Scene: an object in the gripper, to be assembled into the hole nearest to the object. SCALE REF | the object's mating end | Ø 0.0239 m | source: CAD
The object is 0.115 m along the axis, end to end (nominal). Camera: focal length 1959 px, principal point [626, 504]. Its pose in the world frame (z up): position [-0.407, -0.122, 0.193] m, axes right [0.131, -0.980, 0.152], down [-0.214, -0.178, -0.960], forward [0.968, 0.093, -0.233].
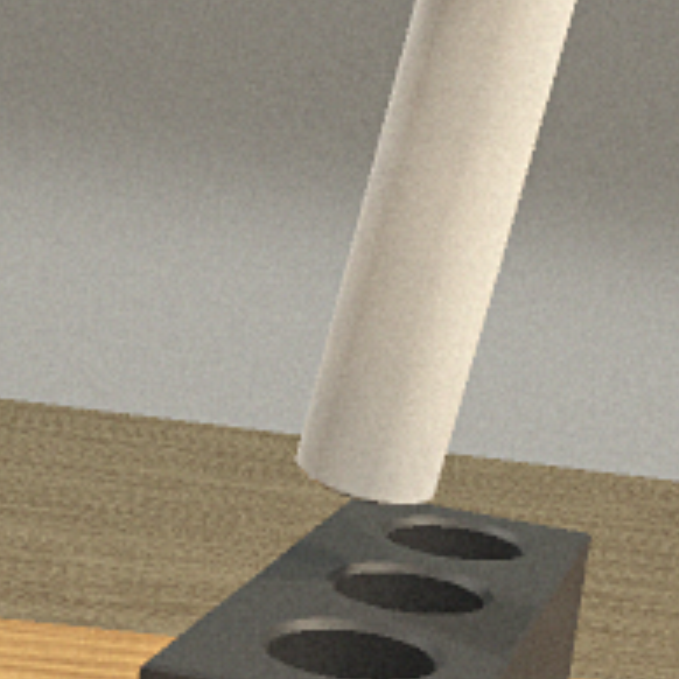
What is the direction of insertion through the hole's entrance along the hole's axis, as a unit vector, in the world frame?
[0.00, 0.00, -1.00]
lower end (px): [364, 480]
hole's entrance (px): [410, 587]
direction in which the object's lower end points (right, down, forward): [-0.29, 0.91, 0.29]
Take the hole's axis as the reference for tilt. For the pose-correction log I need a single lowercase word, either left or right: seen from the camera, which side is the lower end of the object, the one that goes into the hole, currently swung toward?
left
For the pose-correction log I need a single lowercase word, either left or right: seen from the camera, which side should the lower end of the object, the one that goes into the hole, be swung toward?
right
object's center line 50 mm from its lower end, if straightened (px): [401, 183]
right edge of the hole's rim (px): [485, 596]
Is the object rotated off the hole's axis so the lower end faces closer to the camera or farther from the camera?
farther
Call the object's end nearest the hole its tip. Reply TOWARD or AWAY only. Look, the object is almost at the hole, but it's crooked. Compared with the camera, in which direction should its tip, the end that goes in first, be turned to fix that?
TOWARD
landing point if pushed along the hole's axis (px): [353, 568]
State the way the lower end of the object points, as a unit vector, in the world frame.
[0.05, 0.15, -0.99]
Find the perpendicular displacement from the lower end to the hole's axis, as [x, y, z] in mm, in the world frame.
[-4.9, -11.2, 0.0]
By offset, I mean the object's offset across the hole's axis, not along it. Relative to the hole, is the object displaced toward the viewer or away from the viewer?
Away from the viewer
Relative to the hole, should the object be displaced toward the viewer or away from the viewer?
Toward the viewer
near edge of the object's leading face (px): [359, 500]
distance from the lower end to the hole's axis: 12.3 mm
